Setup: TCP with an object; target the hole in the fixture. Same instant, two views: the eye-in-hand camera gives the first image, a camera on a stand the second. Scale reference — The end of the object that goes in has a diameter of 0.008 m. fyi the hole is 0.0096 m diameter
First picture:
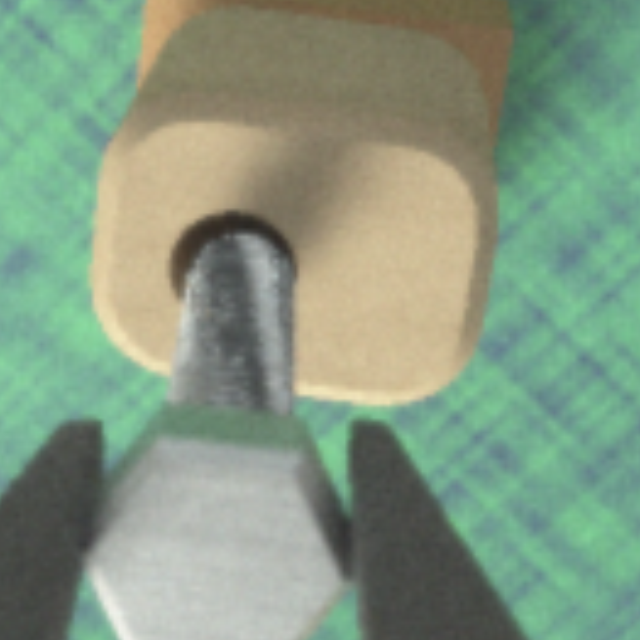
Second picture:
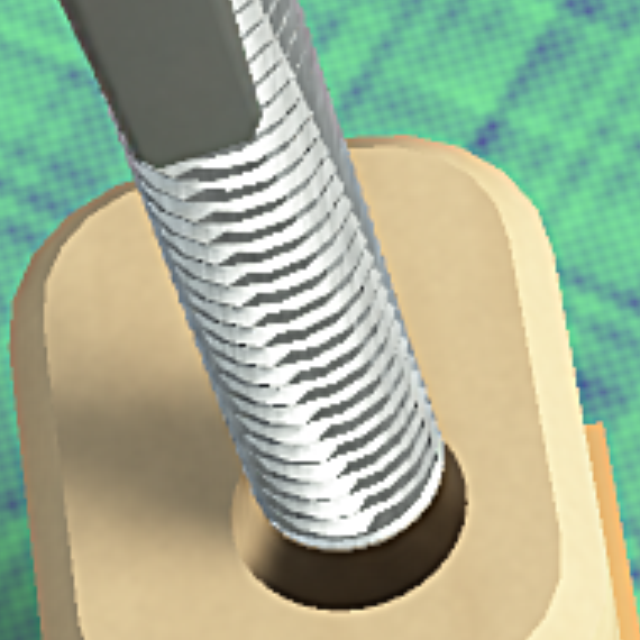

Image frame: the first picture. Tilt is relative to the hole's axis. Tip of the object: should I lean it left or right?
Right.
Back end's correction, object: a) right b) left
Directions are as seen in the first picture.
b
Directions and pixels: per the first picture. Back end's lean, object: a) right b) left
a
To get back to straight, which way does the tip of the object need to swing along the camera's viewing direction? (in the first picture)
Toward the camera
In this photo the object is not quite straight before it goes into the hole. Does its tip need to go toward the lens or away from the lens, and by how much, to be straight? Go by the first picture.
Toward the lens, 4.2°
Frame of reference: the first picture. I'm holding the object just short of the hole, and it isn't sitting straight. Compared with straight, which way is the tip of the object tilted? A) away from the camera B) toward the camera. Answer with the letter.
A
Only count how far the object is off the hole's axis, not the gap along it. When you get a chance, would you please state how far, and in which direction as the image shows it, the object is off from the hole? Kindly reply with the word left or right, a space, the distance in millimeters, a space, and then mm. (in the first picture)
right 0.8 mm
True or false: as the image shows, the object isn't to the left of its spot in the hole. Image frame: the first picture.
True
